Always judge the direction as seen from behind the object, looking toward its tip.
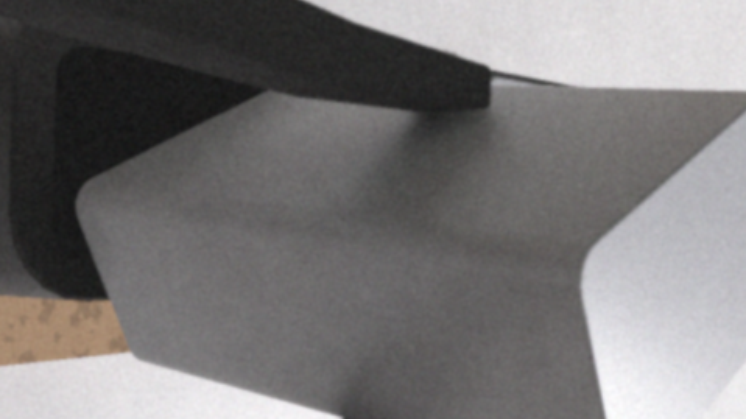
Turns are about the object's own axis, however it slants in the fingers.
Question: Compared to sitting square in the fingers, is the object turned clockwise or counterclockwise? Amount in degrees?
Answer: counterclockwise, 27°

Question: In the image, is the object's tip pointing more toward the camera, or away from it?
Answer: away
